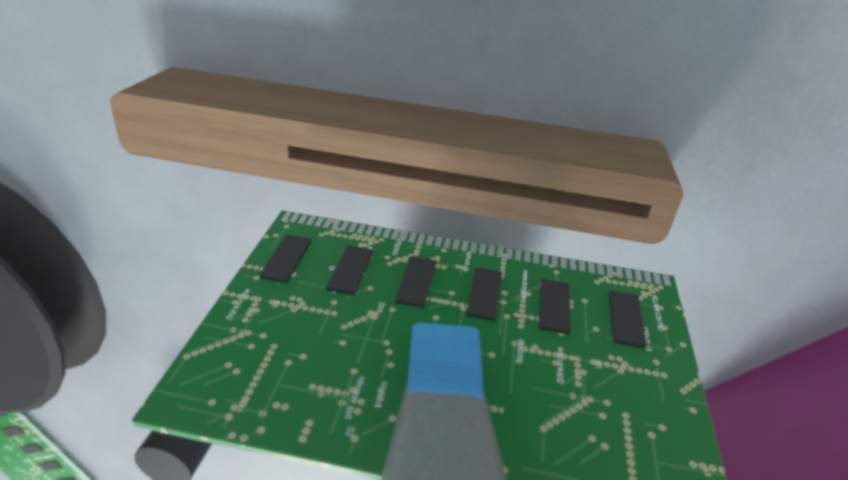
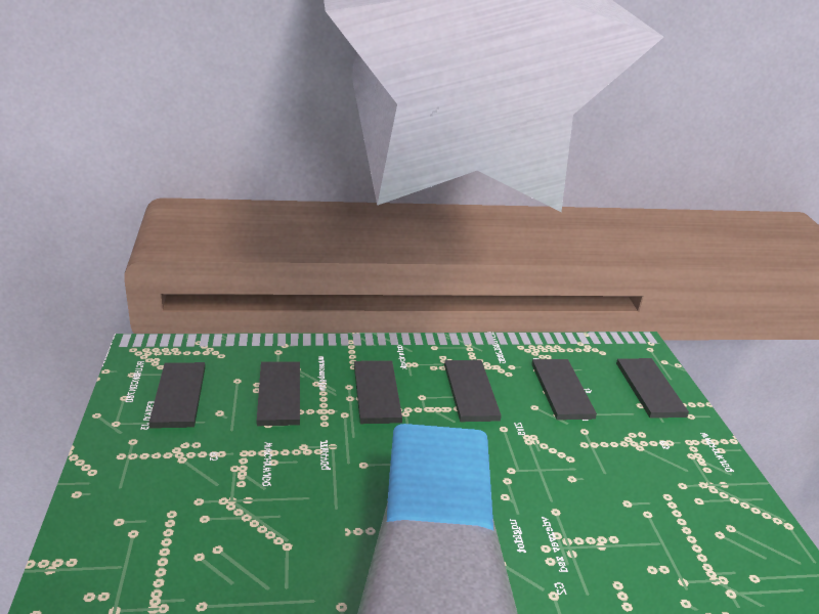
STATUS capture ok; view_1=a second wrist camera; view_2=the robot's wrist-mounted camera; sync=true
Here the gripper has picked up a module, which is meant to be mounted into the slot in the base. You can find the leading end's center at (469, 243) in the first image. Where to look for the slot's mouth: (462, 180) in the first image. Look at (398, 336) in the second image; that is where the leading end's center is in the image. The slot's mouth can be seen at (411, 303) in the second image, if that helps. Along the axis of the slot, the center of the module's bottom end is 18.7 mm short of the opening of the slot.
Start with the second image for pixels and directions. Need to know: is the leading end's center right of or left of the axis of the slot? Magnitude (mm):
Left, 3.5 mm
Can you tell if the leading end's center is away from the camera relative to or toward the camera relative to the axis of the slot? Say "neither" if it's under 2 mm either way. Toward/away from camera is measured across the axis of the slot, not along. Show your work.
The second image: leading end at (398, 336), slot at (411, 303)
The first image: leading end at (469, 243), slot at (462, 180)
Let g be the gap along the axis, d the offset away from the second image's camera, and s the offset to the right in the second image
s ≈ -3.5 mm
In the second image it looks 4.7 mm out along the axis: 0.57 g + 0.82 d + 0.02 s = 4.7
In the first image it looks 13.1 mm out along the axis: 0.46 g - 0.82 d + 0.34 s = 13.1
Solving: g = 18.5 mm, d = -7.0 mm
=> Toward
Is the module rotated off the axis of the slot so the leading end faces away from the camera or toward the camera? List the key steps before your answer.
Leading end at (398, 336)
20 mm back along its center line: (413, 409)
If it were straight, that would be at (413, 417)
The difference has a component of 7.1 px toward the camera
At about 5.17 px/mm, that's 7.1 / 5.17 = 1.4 mm
Its rear end leans asin(1.4 / 20) = 4° that way, so its leading end points away from the camera
=> Away
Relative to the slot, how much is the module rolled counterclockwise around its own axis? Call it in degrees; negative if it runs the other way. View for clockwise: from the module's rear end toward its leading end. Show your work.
Across its leading end, its midline runs from (130, 337) to (643, 334)
Matched to the slot, that would run from (129, 335) to (642, 336)
So it's rolled about 0°
=> 0
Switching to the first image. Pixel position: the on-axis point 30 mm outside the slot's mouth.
(442, 244)
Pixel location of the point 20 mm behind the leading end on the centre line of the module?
(457, 303)
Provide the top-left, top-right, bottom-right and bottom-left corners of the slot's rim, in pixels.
(288, 145), (650, 205), (645, 218), (289, 158)
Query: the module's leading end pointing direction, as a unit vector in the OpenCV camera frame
[0.19, -0.59, 0.79]
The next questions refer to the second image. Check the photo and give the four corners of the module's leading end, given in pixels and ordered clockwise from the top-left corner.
(129, 333), (644, 330), (642, 338), (130, 341)
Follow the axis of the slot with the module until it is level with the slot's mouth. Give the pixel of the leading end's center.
(387, 276)
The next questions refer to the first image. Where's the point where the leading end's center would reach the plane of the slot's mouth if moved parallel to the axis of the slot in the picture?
(479, 204)
